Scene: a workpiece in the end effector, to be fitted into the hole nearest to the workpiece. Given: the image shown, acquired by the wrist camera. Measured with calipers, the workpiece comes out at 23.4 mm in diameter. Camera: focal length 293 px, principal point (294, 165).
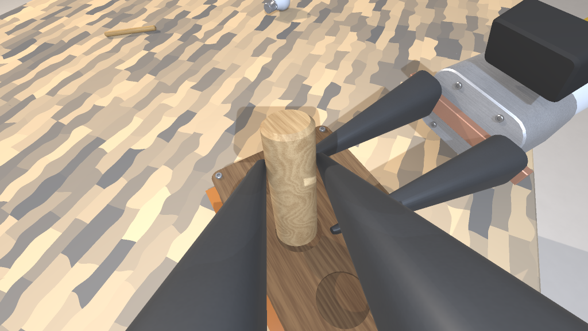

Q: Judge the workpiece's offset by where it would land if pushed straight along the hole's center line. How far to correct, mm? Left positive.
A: -1.0 mm

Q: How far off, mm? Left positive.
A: 1.0 mm

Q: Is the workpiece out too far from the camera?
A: No

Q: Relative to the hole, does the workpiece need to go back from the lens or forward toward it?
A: Back from the lens, 5.0 mm.

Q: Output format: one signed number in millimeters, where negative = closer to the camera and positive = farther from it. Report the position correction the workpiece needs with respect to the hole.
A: 5.0

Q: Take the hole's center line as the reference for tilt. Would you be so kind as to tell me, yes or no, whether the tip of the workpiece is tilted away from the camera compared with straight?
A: No
